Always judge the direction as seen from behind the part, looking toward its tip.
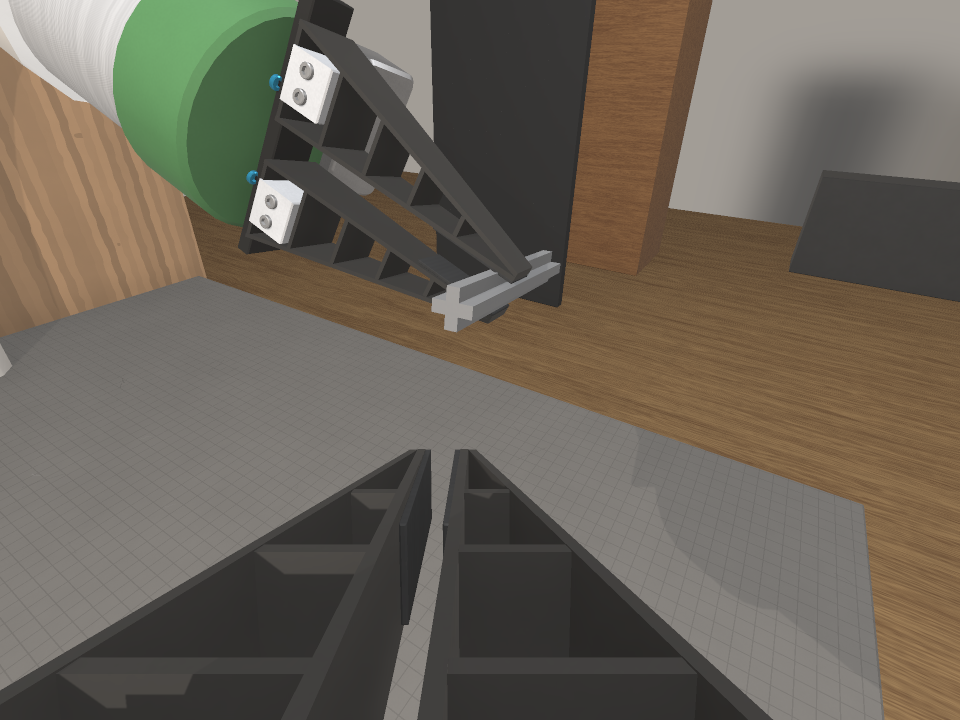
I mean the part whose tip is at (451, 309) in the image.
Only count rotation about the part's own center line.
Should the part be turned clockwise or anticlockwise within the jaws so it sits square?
anticlockwise
